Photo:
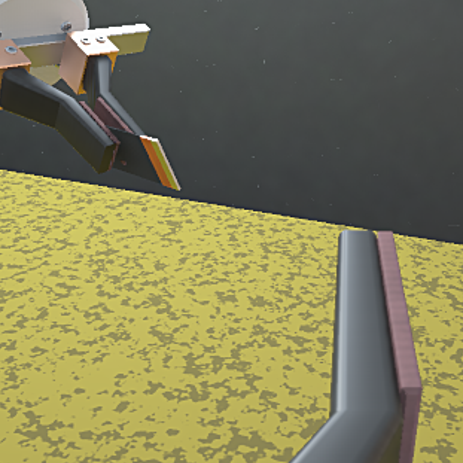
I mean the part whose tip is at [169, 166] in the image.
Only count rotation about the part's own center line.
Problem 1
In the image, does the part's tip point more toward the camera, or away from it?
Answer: Toward
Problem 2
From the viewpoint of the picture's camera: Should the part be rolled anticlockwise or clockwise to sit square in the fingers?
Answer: Clockwise
